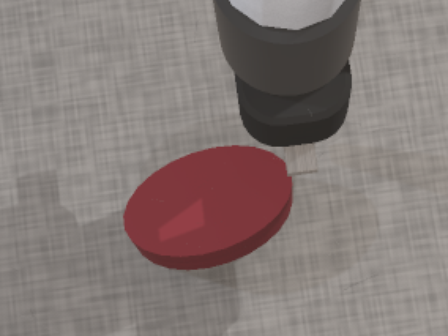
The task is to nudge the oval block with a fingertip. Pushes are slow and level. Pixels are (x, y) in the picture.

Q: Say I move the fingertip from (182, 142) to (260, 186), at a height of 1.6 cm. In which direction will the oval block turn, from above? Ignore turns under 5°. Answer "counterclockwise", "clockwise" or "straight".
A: clockwise
